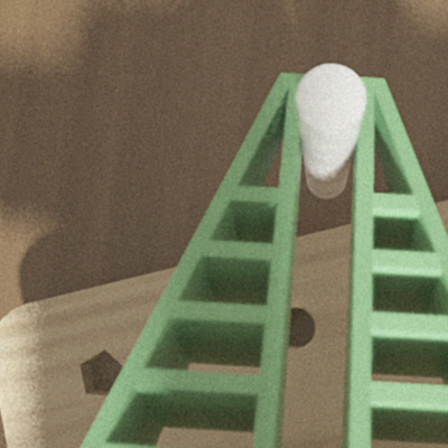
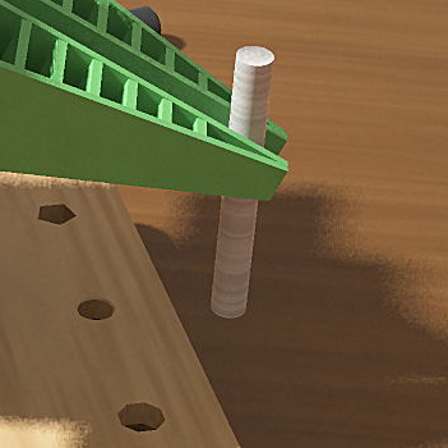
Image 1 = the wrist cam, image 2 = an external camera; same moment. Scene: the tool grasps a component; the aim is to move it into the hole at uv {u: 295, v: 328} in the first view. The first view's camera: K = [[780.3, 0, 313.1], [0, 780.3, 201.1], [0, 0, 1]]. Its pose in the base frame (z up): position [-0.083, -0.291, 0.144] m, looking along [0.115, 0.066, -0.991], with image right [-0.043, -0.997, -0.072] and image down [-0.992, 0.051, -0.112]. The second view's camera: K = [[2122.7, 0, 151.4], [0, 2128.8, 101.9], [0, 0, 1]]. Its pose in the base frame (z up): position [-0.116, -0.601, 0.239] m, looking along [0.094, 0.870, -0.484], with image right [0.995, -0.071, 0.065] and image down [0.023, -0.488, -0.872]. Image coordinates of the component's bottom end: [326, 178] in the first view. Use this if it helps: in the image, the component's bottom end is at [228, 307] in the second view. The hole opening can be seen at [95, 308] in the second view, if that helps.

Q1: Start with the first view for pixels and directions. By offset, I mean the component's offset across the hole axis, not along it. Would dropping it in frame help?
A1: Yes

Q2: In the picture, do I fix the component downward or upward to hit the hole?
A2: Fix it downward in the picture.

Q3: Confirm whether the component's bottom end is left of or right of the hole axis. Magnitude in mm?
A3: Right, 5 mm

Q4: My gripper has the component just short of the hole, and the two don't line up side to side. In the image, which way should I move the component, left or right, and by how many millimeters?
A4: Left, 5 mm

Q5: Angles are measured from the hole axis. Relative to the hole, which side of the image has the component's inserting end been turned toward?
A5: Left

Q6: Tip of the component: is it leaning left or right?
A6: Left.
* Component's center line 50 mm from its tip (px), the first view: [330, 106]
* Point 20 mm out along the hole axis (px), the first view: [281, 335]
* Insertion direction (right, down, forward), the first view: [0.07, 0.11, 0.99]
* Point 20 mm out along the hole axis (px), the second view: [101, 216]
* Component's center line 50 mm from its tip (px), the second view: [253, 73]
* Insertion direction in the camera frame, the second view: [-0.07, 0.87, 0.48]
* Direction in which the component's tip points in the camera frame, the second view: [-0.07, 0.84, 0.54]
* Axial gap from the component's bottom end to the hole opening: 5 mm
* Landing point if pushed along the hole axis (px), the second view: [225, 330]
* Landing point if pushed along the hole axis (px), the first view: [328, 183]

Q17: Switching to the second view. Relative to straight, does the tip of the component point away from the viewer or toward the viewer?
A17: away

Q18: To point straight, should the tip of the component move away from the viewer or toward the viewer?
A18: toward
